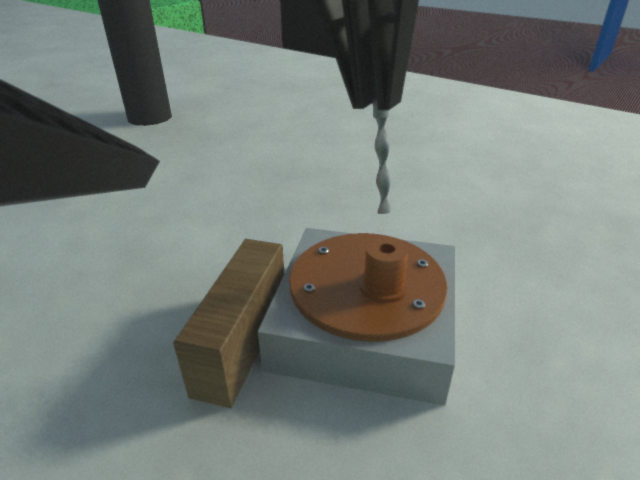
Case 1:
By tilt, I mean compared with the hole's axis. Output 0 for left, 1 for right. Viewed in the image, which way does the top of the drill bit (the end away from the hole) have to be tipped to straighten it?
1
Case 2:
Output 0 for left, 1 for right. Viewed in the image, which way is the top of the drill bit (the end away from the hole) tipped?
0
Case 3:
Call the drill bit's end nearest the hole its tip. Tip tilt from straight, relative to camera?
8° toward the camera.
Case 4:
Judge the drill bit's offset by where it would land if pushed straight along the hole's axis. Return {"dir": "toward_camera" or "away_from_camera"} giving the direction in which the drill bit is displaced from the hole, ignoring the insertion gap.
{"dir": "away_from_camera"}
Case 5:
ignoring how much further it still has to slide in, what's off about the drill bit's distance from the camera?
it's too far
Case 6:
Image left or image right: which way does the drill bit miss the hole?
Image left
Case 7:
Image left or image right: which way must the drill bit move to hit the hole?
Image right
